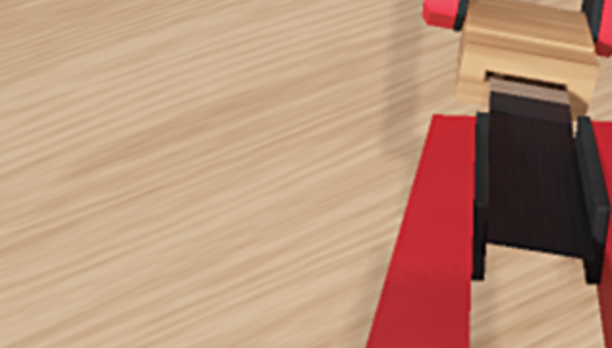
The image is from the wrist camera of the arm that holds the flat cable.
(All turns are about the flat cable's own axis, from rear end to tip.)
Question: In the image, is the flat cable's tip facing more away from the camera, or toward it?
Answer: away
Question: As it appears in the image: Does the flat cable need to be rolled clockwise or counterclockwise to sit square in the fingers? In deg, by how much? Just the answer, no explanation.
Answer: counterclockwise, 8 degrees
